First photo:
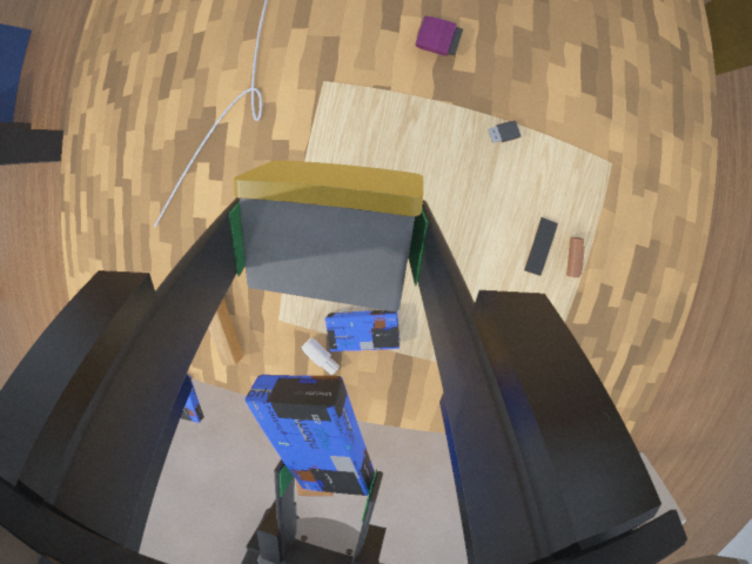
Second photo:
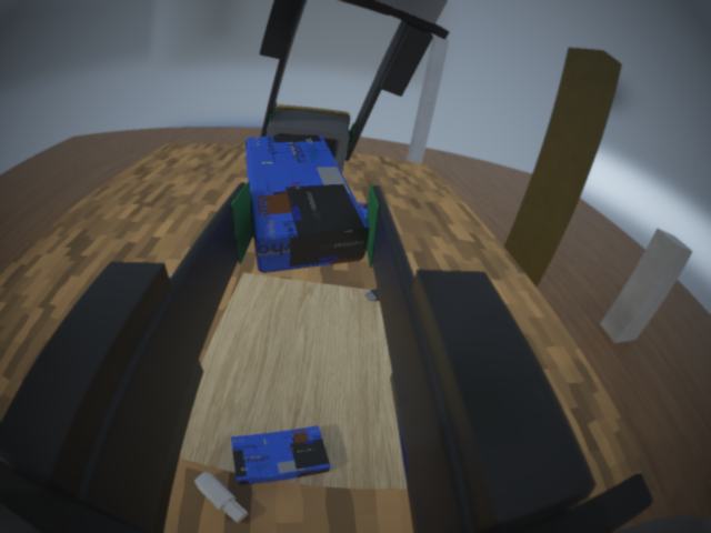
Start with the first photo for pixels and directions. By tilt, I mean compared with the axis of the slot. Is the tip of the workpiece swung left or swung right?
It's swung left.
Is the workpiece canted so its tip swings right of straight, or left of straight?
Left
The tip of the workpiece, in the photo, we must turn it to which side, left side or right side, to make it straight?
right
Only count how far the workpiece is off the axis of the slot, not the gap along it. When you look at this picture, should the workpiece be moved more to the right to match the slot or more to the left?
right
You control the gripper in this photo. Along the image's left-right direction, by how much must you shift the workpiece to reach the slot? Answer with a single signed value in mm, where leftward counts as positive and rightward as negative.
-15.2 mm
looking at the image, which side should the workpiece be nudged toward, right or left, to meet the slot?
right
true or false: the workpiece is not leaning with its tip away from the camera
false
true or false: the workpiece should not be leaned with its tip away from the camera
true
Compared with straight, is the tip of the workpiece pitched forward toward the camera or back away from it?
The tip is pitched back away from the camera.
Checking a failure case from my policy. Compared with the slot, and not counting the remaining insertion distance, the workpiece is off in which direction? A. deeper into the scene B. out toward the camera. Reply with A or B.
B
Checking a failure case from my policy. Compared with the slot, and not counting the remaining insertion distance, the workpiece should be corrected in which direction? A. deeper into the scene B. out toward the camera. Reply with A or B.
A
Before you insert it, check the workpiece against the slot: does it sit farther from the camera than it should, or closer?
Closer
